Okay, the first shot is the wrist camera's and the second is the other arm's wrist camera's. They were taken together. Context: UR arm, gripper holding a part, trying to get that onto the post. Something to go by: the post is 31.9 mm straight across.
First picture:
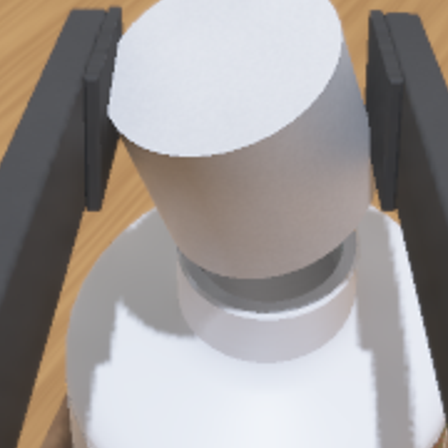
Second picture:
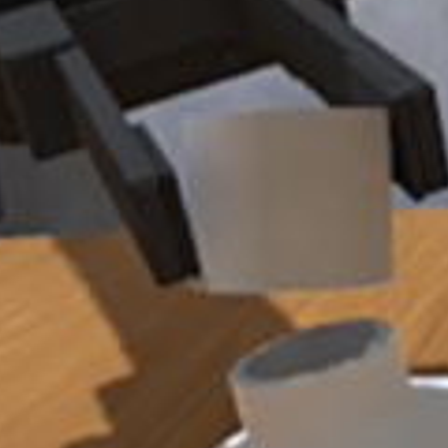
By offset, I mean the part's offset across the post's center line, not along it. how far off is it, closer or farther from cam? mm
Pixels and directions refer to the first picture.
farther, 1.1 mm

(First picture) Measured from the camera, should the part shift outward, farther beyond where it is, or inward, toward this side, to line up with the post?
Inward

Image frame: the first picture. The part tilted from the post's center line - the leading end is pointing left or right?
right

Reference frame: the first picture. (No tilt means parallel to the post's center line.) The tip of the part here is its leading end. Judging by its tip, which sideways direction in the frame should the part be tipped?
Left

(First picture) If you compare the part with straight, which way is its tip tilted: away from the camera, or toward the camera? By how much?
Away from the camera, 7 degrees

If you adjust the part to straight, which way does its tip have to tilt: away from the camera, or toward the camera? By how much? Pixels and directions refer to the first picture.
Toward the camera, 7 degrees
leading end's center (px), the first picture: (271,179)
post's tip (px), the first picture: (269,238)
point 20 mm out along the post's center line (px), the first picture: (272,154)
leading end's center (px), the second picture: (292,283)
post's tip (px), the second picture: (311,349)
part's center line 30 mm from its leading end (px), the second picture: (285,119)
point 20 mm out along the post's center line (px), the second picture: (280,247)
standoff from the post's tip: 13.1 mm
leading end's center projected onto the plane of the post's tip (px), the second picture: (312,350)
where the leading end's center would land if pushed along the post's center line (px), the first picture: (268,233)
